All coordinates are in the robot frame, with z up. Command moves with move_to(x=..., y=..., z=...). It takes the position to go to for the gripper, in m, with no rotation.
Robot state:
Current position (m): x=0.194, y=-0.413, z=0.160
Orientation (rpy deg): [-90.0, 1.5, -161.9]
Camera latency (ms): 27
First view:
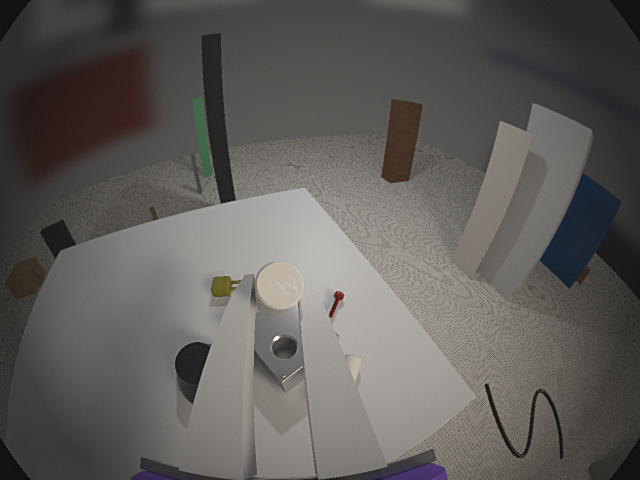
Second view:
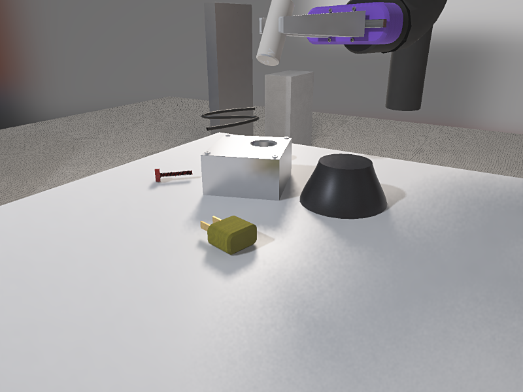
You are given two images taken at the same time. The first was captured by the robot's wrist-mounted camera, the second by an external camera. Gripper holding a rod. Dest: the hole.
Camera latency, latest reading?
27 ms
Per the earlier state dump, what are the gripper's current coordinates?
x=0.194, y=-0.413, z=0.160
